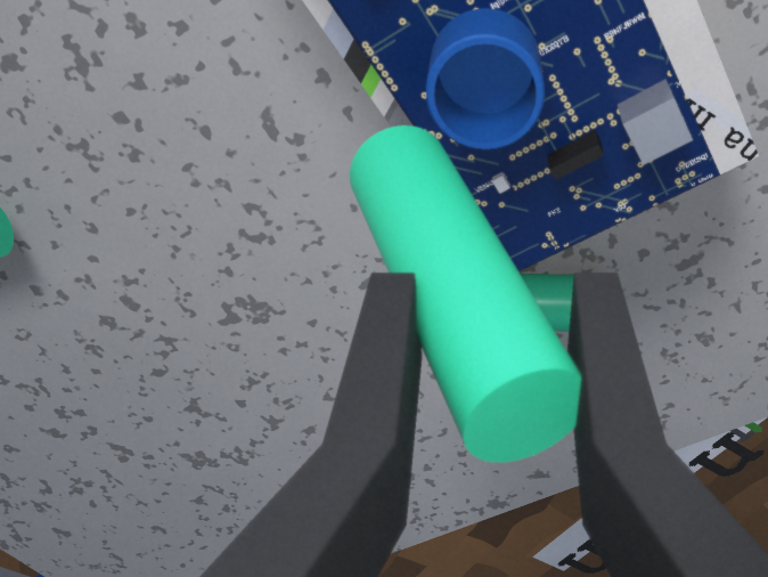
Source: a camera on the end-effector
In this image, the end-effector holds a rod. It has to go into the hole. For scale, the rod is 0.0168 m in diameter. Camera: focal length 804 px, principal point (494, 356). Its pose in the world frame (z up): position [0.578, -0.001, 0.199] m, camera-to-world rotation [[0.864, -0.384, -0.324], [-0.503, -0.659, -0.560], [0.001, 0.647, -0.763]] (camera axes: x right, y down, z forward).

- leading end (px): (398, 171)
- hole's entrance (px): (485, 95)
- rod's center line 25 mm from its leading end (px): (446, 261)
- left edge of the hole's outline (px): (434, 88)
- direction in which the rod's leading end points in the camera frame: [-0.36, -0.68, 0.64]
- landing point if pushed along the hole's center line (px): (404, 142)
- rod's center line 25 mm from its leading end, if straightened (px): (383, 252)
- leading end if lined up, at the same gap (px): (484, 122)
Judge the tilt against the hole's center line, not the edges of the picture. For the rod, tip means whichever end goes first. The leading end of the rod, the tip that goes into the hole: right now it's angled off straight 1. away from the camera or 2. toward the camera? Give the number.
2
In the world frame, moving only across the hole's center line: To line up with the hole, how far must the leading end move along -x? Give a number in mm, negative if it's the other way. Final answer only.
-16.9
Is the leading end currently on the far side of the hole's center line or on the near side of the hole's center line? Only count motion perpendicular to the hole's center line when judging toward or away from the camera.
far side
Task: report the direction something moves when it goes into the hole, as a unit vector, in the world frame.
[0.00, 0.00, -1.00]
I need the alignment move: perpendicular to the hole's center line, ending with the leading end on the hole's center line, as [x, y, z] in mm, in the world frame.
[16.9, 0.2, 0.0]
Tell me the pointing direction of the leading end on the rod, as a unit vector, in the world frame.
[-0.25, 0.27, -0.93]
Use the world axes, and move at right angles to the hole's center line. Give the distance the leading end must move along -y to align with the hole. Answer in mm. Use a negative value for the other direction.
-0.2
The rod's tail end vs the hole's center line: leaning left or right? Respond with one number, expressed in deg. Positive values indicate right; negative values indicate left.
+22
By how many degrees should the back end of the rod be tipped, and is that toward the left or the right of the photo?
22°, toward the left.
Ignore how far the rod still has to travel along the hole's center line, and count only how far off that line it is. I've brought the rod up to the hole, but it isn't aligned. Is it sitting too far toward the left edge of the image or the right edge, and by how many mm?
The left edge, 13.1 mm
